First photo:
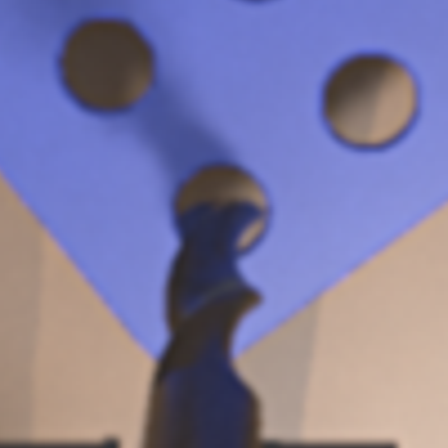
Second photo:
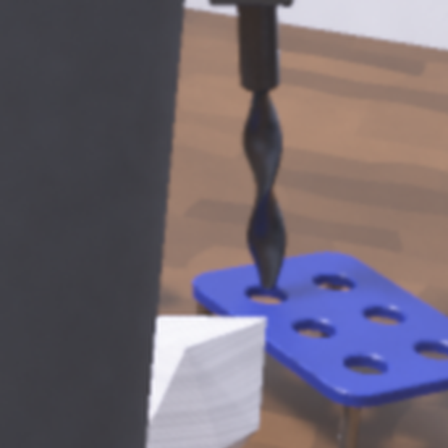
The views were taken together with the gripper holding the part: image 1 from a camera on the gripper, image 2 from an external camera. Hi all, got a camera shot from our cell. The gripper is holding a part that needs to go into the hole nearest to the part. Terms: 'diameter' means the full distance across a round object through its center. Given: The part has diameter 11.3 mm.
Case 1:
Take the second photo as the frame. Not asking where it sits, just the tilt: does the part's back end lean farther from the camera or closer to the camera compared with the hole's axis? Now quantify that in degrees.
farther, 1°
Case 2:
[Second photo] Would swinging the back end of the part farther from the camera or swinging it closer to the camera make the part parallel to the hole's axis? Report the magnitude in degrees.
closer, 1°
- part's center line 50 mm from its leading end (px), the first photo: (207, 383)
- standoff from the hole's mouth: 3.6 mm
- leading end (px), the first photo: (219, 218)
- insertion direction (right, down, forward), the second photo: [-0.06, 0.96, 0.27]
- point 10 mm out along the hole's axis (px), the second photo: (269, 260)
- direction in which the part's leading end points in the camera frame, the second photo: [0.06, 0.97, 0.24]
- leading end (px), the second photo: (268, 281)
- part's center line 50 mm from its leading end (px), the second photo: (261, 112)
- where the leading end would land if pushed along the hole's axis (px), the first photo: (220, 212)
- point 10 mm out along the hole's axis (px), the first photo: (219, 229)
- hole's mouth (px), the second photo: (266, 293)
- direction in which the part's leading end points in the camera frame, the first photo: [0.02, -0.38, 0.92]
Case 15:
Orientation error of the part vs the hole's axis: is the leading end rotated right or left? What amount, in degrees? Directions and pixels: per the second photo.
right, 7°
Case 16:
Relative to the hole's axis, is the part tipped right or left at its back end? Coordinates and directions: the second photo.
left
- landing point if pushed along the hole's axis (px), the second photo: (266, 293)
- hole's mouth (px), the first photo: (220, 212)
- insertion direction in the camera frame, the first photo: [0.01, -0.26, 0.97]
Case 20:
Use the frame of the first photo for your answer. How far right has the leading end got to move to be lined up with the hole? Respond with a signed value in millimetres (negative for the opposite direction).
0.1
